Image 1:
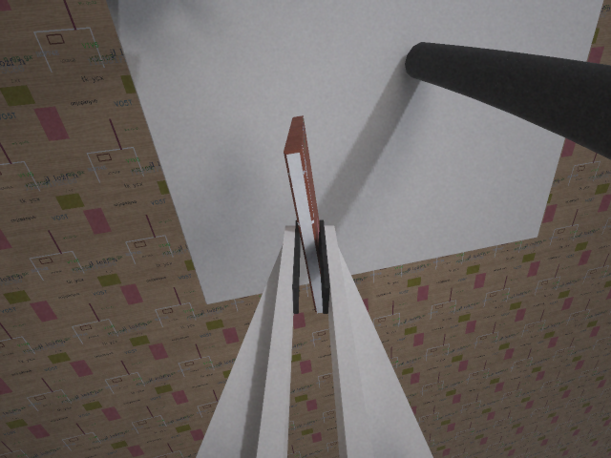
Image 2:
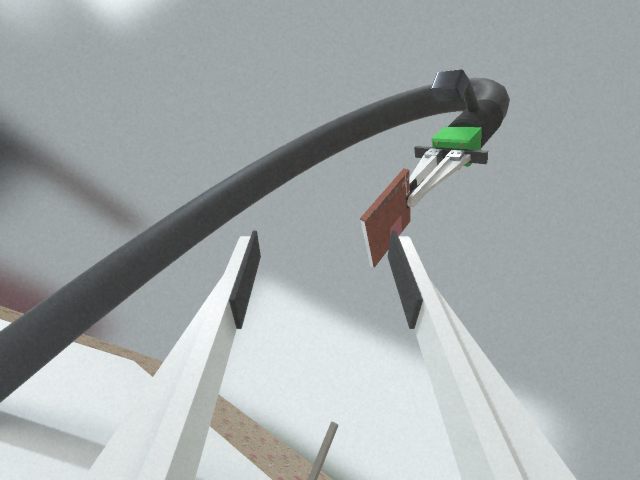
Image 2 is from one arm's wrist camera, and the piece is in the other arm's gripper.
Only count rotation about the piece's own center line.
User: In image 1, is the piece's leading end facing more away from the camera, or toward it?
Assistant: Away
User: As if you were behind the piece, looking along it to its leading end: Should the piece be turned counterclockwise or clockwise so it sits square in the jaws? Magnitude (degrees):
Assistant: 9° clockwise
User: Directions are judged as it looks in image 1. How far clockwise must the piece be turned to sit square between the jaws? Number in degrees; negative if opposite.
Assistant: 9
